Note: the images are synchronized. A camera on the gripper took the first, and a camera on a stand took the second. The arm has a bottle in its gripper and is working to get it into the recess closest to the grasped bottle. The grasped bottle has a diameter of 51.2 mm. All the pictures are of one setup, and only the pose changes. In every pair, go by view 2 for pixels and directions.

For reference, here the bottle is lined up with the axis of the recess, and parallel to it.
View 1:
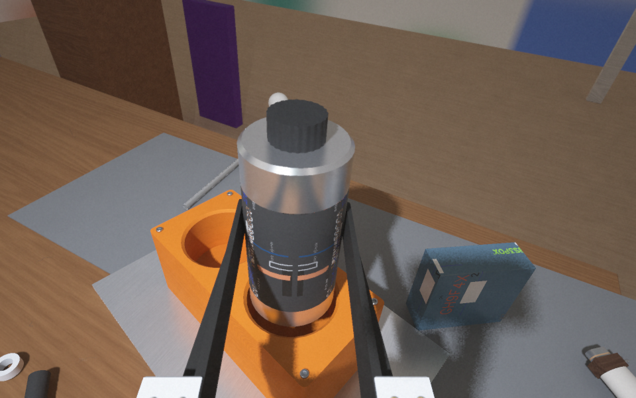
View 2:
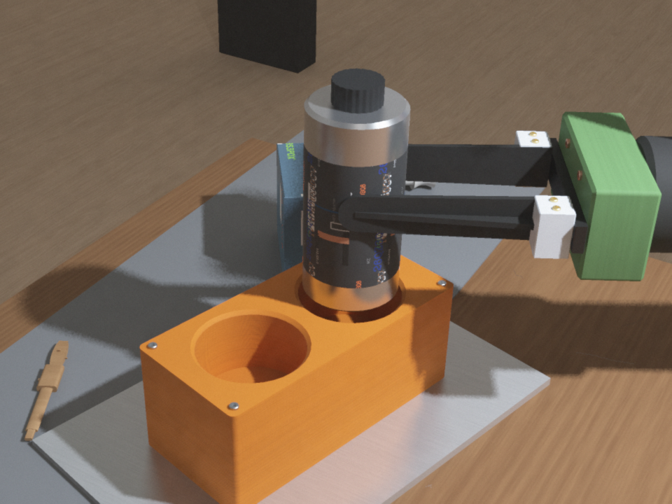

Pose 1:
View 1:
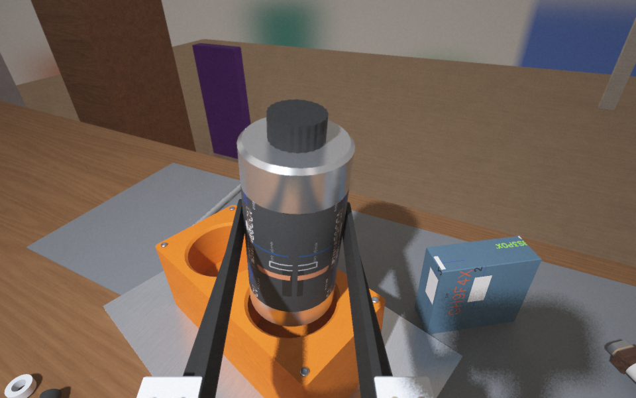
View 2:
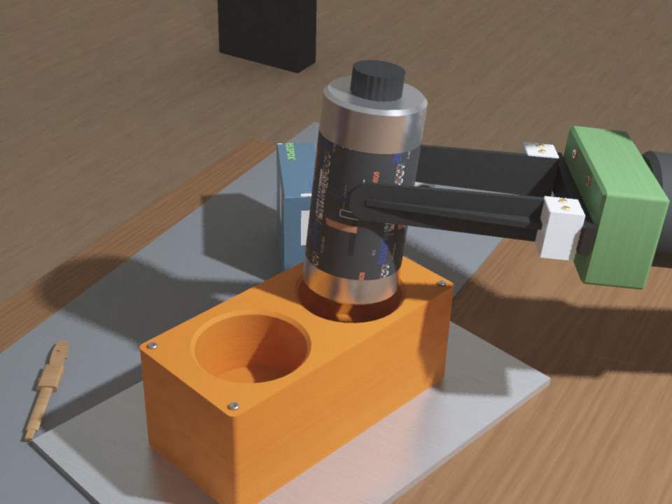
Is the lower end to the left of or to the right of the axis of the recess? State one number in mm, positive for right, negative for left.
-0.2
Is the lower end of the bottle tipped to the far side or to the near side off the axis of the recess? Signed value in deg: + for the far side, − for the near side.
-5
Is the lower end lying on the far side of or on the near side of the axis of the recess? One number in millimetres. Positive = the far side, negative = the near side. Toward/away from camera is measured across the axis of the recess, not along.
0.2
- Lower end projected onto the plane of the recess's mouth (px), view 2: (349, 289)
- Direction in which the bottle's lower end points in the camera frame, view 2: [-0.11, 0.88, 0.47]
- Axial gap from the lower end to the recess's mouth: 4.9 mm

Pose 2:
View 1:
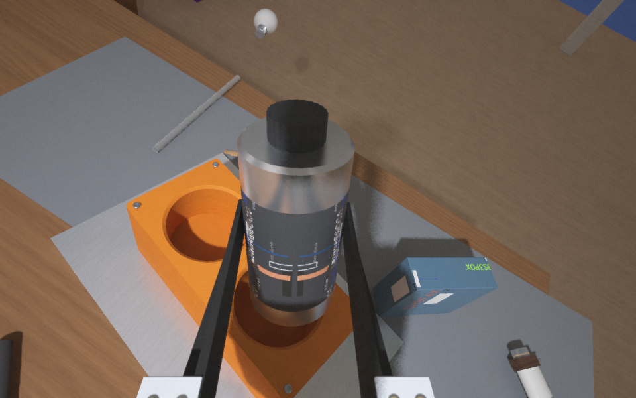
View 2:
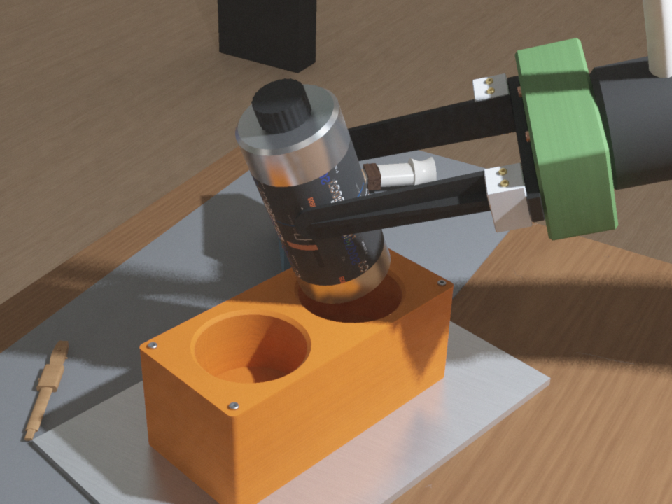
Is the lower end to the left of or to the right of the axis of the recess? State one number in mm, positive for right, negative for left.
-3.1
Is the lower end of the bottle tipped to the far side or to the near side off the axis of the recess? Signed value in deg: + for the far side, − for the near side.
12
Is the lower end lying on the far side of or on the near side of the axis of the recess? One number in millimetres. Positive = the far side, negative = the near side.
6.3
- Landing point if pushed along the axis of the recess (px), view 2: (344, 282)
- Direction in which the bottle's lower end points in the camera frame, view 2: [0.27, 0.69, 0.68]
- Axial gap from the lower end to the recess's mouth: 8.4 mm
